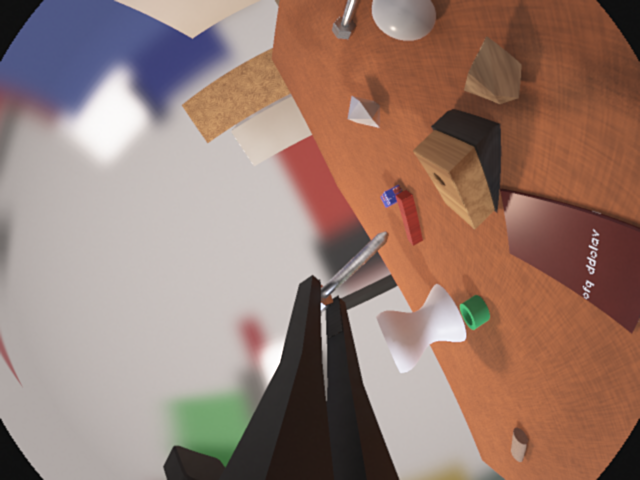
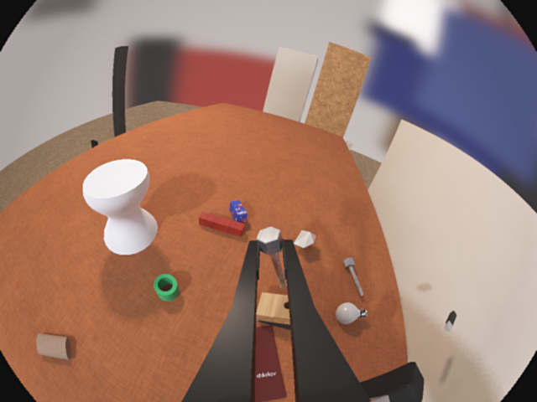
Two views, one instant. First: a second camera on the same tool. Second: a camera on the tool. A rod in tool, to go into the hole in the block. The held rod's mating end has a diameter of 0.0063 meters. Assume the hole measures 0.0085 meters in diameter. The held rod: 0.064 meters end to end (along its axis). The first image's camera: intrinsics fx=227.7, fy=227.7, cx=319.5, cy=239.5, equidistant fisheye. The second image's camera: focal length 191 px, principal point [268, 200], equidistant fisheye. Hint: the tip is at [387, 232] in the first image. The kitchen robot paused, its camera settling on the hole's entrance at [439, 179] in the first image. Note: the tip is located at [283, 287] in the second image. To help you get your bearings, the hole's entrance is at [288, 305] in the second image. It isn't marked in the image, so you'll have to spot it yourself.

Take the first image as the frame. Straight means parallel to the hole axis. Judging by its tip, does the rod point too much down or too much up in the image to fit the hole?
up
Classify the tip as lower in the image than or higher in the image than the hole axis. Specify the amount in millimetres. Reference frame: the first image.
Lower, 1.9 mm
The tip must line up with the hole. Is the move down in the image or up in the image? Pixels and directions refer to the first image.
Up
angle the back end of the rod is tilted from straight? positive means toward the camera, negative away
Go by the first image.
-5°
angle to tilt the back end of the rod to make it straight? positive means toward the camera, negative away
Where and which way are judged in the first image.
+5°
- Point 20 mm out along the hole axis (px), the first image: [410, 206]
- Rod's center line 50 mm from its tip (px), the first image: [324, 292]
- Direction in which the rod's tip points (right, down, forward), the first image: [0.62, -0.68, -0.40]
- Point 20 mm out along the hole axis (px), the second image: [287, 296]
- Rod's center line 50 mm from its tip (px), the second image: [272, 248]
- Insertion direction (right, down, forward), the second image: [0.12, 0.84, 0.53]
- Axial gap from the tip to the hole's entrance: 37.2 mm
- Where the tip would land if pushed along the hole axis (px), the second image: [286, 305]
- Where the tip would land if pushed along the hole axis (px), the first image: [441, 182]
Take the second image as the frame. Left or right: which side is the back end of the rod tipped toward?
Left
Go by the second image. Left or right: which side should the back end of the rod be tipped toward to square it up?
Right
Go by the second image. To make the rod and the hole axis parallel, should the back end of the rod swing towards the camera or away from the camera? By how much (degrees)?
Towards, 3 deg
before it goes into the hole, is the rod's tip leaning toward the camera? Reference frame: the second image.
yes
